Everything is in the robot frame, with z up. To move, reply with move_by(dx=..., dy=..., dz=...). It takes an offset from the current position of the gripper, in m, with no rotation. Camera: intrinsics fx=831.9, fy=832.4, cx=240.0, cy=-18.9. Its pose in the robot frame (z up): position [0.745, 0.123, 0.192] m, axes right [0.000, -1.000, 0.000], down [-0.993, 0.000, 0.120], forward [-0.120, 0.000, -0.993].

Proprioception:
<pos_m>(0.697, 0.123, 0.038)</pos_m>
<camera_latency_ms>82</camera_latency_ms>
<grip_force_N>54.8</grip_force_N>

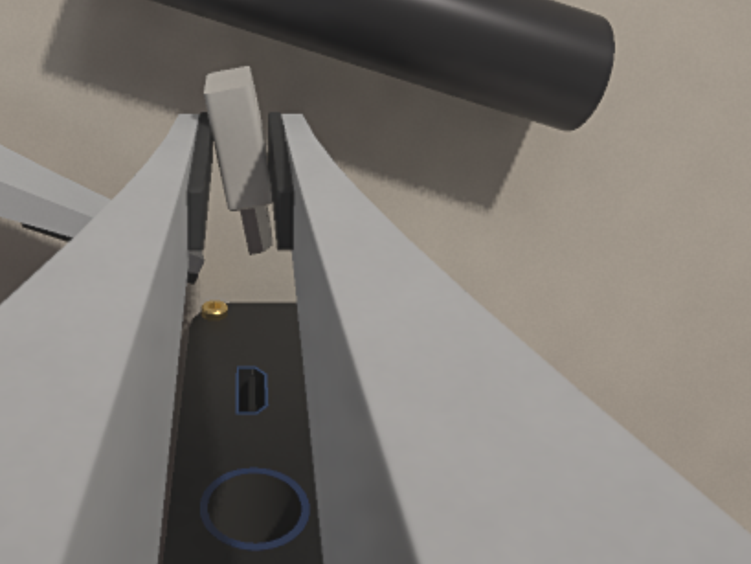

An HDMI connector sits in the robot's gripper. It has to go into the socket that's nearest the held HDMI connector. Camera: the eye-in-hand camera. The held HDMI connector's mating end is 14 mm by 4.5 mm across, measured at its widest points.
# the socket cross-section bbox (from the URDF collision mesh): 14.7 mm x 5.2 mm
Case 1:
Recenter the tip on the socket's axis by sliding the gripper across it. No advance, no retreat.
move_by(dx=0.000, dy=0.002, dz=-0.005)

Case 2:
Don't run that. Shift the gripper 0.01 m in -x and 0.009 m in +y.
move_by(dx=-0.010, dy=0.009, dz=0.000)

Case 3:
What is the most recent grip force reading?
54.8 N
